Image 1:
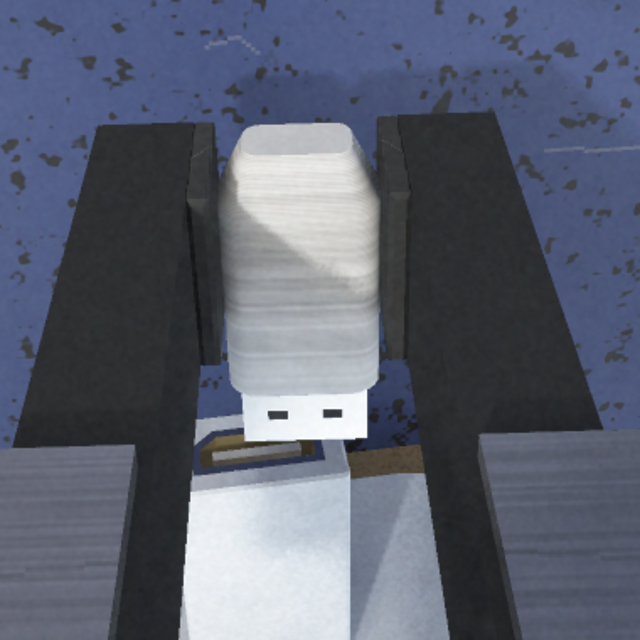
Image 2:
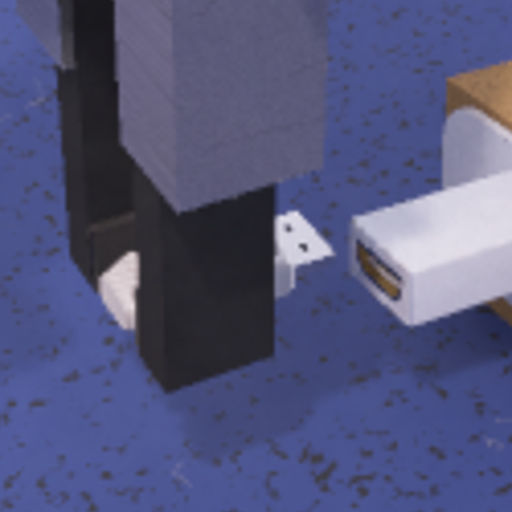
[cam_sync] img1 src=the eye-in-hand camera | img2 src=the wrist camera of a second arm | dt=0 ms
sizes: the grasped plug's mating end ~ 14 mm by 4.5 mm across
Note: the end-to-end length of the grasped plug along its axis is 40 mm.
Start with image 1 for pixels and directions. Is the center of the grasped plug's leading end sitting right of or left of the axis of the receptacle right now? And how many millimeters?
Right, 6.0 mm
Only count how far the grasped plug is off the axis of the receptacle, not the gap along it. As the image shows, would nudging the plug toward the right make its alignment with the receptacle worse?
Yes
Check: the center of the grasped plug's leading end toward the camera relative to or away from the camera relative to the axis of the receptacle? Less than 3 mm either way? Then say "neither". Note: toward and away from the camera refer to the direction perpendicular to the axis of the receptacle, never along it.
Toward
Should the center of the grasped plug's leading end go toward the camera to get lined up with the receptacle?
No
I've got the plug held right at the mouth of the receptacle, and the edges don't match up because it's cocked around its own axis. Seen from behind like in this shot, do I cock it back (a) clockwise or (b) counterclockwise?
b
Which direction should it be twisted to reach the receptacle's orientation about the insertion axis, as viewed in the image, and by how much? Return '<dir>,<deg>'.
counterclockwise,7
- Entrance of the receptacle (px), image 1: (256, 446)
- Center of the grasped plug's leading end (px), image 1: (305, 426)
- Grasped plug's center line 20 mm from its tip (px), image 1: (301, 293)
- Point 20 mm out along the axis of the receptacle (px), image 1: (249, 326)
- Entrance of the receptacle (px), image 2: (378, 272)
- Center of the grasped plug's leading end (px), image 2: (316, 241)
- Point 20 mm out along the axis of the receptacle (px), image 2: (282, 303)
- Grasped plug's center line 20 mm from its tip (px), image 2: (216, 271)
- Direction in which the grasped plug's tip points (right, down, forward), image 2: [0.86, -0.24, 0.45]
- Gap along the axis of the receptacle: 10.0 mm
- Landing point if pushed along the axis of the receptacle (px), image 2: (363, 226)
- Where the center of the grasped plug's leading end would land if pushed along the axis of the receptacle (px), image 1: (307, 485)
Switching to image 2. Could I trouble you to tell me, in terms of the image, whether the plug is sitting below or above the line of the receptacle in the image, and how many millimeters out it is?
Above, 8.9 mm
